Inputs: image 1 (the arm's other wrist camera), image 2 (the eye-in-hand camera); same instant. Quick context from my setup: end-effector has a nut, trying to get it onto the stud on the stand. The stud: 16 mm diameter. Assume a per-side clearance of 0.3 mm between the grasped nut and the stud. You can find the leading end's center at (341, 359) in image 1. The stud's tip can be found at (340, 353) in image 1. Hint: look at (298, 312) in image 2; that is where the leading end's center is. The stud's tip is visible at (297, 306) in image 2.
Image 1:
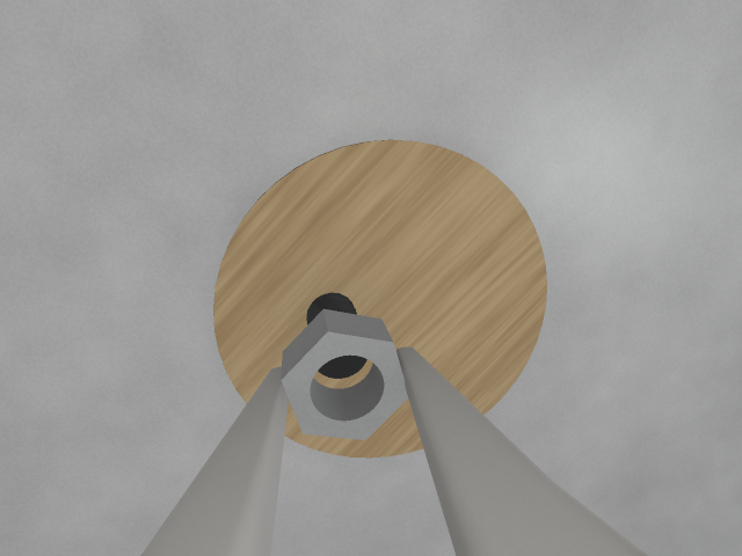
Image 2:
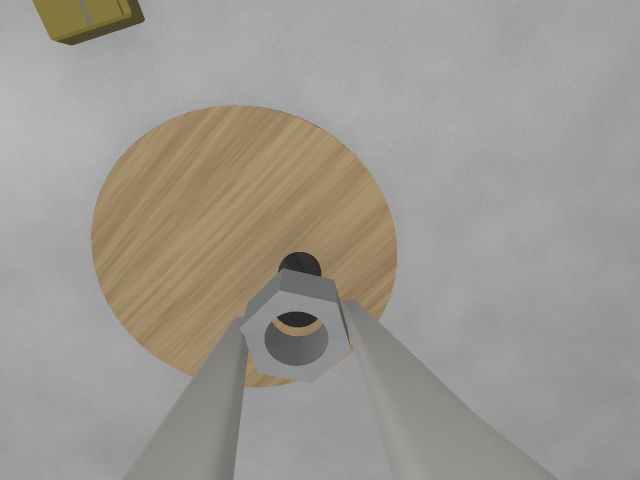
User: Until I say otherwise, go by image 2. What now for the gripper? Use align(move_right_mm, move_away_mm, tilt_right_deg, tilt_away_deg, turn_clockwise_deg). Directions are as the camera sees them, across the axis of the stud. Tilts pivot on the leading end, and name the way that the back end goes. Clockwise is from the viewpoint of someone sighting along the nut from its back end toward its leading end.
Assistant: align(-0.2, 0.0, 0, 0, 0)
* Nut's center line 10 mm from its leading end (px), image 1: (345, 380)
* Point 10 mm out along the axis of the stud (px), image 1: (344, 373)
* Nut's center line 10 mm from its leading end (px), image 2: (296, 331)
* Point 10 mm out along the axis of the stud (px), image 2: (296, 324)
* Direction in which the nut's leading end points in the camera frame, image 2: [-0.03, -0.34, 0.94]
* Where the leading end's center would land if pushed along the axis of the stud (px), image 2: (298, 306)
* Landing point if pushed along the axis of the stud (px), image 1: (339, 353)
